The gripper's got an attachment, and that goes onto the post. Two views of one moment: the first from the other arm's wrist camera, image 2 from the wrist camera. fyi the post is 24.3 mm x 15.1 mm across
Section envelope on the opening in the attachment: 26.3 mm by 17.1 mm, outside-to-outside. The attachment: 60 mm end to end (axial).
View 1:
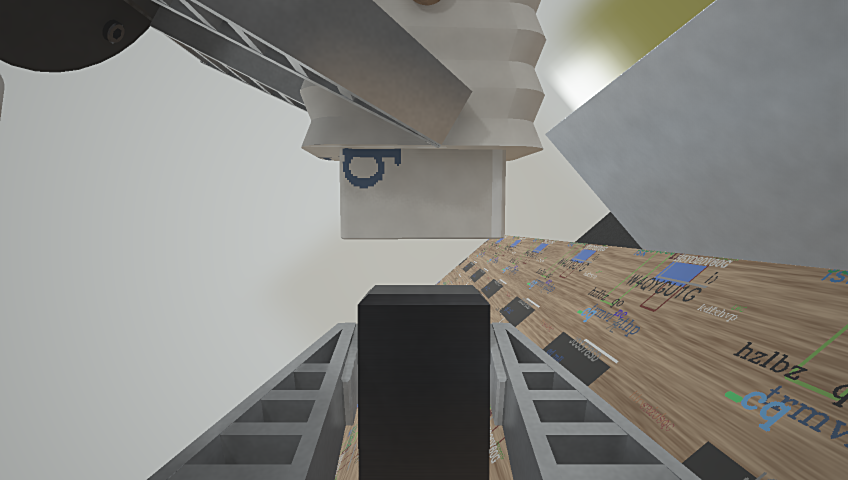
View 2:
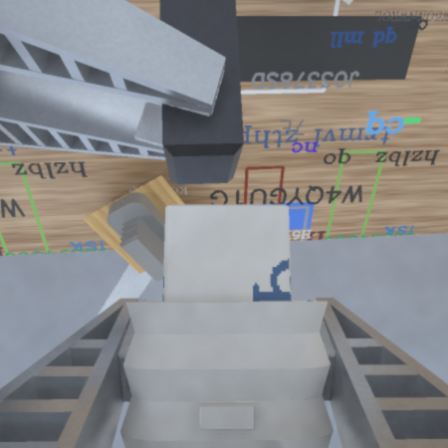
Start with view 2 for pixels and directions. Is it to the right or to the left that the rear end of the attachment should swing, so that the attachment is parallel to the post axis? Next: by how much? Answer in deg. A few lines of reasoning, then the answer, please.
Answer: Leading end at x=227, y=219
30 mm back along its center line: x=227, y=372
If it were straight, that would be at x=234, y=372
The difference has a component of 7.5 px to the left
At about 5.17 px/mm, that's 7.5 / 5.17 = 1.5 mm
Its rear end leans asin(1.5 / 30) = 3° that way, so its leading end points to the right
=> right, 3°
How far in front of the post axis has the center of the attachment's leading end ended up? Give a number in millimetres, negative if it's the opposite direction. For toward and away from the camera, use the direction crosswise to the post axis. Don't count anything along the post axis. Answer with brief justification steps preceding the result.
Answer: View 2: leading end at x=227, y=219, post at x=203, y=171
View 1: leading end at x=420, y=234, post at x=423, y=289
Let g be the gap along the axis, d the offset away from view 2's camera, and s the offset to the right in view 2
s ≈ 4.6 mm
In view 2 it looks 10.1 mm out along the axis: 0.96 g + 0.28 d - 0.01 s = 10.1
In view 1 it looks -0.7 mm across the axis (right is positive): 1.0 d - 0.05 s = -0.7
Solving: g = 10.7 mm, d = -0.5 mm
=> 0.5
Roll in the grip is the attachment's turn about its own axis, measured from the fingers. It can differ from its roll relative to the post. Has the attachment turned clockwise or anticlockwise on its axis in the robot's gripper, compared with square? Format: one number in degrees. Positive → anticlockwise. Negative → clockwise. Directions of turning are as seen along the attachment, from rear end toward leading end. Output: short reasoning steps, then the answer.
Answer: Across its leading end, its midline runs from x=174, y=219 to x=279, y=219
Square in the fingers, that would run from x=174, y=219 to x=279, y=219
So it's rolled about 0°
=> 0
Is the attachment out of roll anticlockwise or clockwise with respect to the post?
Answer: anticlockwise
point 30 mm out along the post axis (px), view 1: x=423, y=137
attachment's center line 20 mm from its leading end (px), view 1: x=420, y=137
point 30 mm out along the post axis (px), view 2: x=208, y=316
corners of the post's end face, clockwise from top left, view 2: x=172, y=156, x=234, y=155, x=227, y=183, x=177, y=184
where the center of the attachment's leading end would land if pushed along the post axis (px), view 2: x=224, y=169
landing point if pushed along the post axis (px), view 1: x=420, y=285
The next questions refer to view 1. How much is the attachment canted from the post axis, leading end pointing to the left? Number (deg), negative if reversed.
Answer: 0
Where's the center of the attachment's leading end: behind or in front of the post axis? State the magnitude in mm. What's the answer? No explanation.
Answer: behind, 4.6 mm
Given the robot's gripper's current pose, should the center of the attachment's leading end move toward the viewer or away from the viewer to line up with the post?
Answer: toward
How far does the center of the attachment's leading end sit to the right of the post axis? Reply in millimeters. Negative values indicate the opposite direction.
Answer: -0.7
